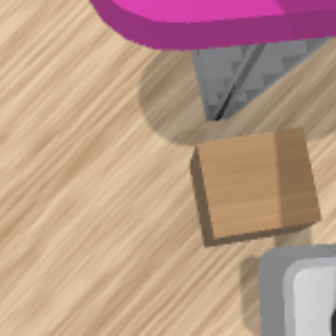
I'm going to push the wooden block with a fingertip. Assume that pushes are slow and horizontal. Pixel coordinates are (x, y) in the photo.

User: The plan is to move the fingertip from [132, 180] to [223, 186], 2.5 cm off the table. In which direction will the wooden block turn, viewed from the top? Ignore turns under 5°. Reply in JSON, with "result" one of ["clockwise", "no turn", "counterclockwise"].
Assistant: {"result": "no turn"}

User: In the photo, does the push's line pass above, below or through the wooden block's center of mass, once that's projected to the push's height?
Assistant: Through it

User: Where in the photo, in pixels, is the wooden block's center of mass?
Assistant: [250, 190]

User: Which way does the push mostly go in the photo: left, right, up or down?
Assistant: right
